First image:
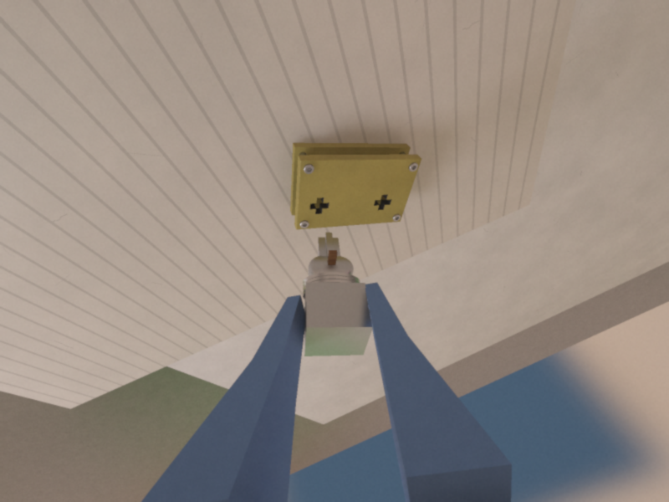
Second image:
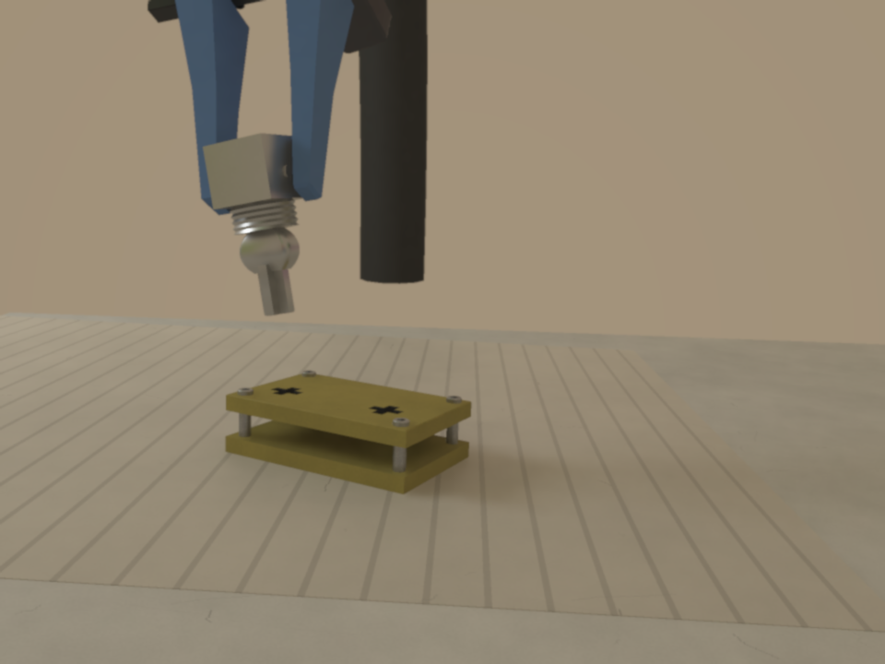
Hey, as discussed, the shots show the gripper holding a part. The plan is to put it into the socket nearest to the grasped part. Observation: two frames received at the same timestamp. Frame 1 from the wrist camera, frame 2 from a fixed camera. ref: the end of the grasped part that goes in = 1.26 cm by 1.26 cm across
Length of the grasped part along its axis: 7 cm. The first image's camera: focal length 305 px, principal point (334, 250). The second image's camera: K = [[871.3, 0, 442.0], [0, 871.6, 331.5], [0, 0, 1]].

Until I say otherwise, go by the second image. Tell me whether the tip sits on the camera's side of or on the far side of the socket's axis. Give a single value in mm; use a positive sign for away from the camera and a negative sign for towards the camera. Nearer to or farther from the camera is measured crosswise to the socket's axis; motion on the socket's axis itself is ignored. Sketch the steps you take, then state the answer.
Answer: The second image: tip at (279, 313), socket at (286, 391)
The first image: tip at (327, 239), socket at (319, 206)
Let g be the gap along the axis, d the offset away from the second image's camera, and s the offset to the right in the second image
s ≈ -3.6 mm
In the second image it looks 31.5 mm out along the axis: 0.97 g + 0.24 d = 31.5
In the first image it looks 21.0 mm out along the axis: 0.62 g - 0.77 d - 0.18 s = 21.0
Solving: g = 32.5 mm, d = -0.2 mm
So: -0.2
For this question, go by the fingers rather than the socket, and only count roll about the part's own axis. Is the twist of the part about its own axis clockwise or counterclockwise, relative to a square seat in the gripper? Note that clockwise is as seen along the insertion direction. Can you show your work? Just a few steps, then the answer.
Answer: Across its tip, its midline runs from (268, 315) to (291, 312)
Square in the fingers, that would run from (266, 315) to (293, 312)
So it's rolled about 15° clockwise
So: clockwise
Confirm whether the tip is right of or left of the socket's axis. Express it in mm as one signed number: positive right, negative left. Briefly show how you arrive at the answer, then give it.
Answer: Tip at (279, 313), socket at (286, 391)
Gap along the axis ≈ 32.6 mm
Pushed straight in, it lands at (278, 391)
Its miss has a component of 8.7 px left
Scale that way ≈ 2.44 px/mm
Offset = 8.7 / 2.44 = 3.6 mm
So: -3.6
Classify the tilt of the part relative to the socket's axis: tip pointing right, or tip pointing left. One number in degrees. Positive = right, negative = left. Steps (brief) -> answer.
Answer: Tip at (279, 313)
50 mm back along its center line: (259, 191)
If it were straight, that would be at (282, 190)
The difference has a component of 22.3 px left
At about 2.54 px/mm, that's 22.3 / 2.54 = 8.8 mm
Its rear end leans asin(8.8 / 50) = 10° that way, so its tip points right
So: 10
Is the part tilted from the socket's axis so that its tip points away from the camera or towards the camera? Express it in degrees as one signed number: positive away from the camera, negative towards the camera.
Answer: -6
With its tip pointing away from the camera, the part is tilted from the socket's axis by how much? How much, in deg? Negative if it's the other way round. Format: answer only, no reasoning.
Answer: -6
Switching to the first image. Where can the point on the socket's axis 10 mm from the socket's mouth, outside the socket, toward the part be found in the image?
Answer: (323, 214)
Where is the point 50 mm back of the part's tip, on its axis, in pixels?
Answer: (333, 305)
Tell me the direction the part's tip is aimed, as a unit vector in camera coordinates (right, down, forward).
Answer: [-0.08, -0.70, 0.71]
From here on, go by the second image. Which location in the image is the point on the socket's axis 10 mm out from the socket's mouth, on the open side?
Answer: (287, 367)
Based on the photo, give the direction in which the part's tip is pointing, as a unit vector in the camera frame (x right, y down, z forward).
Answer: [0.14, 0.99, 0.10]
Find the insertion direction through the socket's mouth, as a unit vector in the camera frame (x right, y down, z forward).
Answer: [-0.05, 0.98, 0.17]
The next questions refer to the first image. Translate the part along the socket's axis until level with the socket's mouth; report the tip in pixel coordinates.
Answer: (315, 209)
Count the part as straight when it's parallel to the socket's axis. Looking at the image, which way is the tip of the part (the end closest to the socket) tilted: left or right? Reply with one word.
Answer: right
